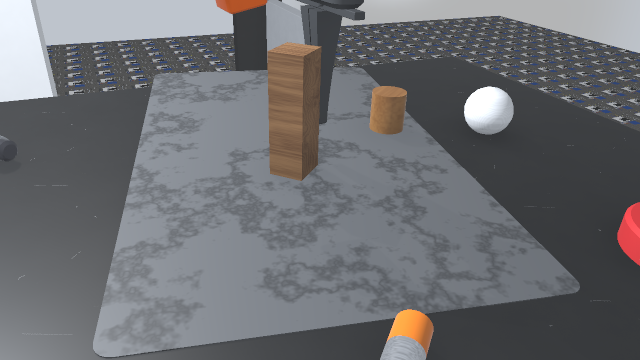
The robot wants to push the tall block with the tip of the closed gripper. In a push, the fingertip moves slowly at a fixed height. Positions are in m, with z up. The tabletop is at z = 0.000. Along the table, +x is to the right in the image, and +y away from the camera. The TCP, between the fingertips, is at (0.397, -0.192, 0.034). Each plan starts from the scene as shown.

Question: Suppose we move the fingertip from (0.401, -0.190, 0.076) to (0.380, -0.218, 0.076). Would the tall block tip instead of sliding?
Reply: Yes

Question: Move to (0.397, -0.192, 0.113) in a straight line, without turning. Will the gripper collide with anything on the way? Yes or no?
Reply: No
